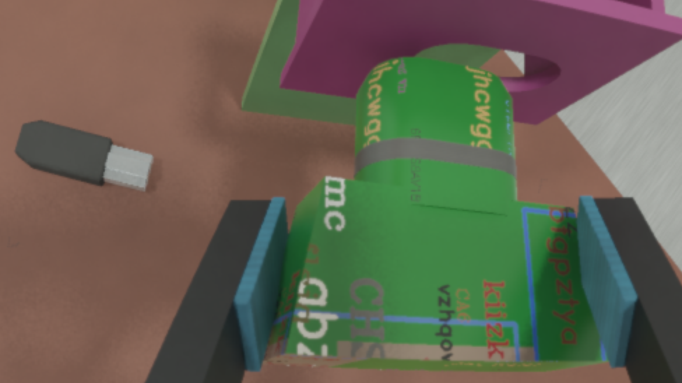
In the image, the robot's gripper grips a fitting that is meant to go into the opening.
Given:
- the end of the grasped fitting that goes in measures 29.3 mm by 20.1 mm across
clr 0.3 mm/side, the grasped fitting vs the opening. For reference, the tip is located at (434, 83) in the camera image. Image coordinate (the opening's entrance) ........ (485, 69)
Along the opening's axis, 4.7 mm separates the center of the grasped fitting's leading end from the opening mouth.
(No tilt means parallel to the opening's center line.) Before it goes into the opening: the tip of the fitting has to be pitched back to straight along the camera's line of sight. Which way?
Toward the lens
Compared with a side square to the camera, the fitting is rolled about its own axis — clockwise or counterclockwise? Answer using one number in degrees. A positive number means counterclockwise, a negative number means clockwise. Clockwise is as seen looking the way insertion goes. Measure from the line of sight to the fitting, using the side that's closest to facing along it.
-25
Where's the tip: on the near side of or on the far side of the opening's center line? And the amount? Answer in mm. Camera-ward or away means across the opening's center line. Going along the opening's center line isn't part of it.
near side, 4 mm
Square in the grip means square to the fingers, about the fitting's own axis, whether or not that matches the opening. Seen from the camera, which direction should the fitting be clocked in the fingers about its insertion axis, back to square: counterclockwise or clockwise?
counterclockwise
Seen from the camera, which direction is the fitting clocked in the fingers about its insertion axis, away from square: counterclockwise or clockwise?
clockwise
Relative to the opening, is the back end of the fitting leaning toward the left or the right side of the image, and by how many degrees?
Toward the right side, 3 degrees
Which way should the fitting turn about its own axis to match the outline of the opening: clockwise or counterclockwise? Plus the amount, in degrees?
counterclockwise, 4°
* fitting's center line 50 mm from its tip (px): (438, 352)
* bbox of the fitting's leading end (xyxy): [367, 57, 502, 106]
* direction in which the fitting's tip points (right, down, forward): [-0.01, -0.94, 0.35]
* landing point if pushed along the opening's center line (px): (435, 60)
